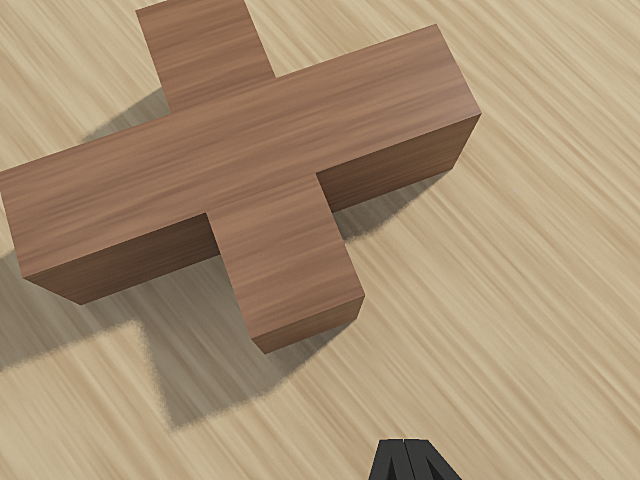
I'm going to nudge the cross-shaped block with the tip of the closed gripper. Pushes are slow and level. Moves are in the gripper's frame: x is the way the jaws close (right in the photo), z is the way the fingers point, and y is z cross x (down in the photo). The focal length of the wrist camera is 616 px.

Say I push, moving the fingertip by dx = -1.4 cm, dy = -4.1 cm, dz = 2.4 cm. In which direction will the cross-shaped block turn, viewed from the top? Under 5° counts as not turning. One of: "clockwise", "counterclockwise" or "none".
counterclockwise

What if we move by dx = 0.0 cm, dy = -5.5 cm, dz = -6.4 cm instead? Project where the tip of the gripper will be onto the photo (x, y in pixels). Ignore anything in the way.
[609, 215]
